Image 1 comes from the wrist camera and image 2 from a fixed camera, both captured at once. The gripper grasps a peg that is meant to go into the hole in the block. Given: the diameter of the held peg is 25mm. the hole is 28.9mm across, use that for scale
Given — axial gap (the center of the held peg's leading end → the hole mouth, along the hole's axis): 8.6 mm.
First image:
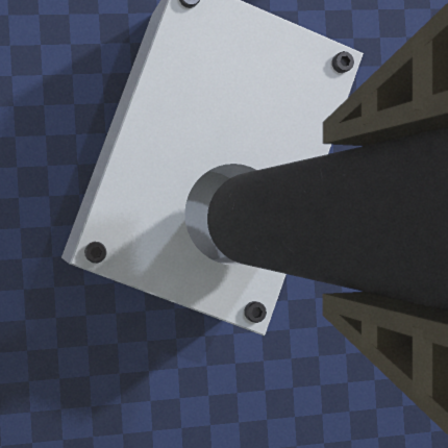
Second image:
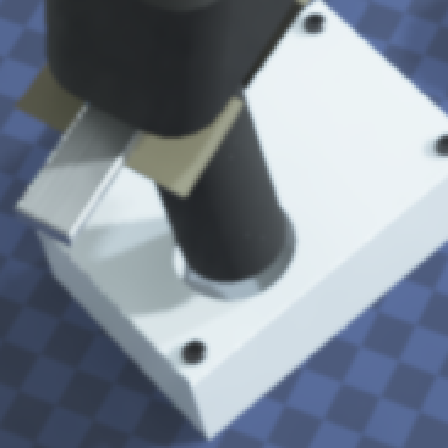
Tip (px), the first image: [252, 218]
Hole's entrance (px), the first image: [234, 214]
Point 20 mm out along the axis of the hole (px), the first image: [267, 212]
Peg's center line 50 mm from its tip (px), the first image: [372, 218]
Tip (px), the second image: [232, 234]
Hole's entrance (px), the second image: [234, 245]
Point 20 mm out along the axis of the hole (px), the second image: [223, 203]
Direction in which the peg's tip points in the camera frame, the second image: [0.07, 0.63, 0.78]
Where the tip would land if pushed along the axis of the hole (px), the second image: [237, 252]
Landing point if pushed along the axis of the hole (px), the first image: [239, 219]
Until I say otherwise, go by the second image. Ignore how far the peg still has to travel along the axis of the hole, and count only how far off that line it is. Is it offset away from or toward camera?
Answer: Toward
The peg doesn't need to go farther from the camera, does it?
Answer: Yes, it does.
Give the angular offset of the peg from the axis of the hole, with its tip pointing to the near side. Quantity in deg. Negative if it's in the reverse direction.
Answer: 1
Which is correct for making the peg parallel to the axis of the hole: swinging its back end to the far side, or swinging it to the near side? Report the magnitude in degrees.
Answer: Near side, 1°
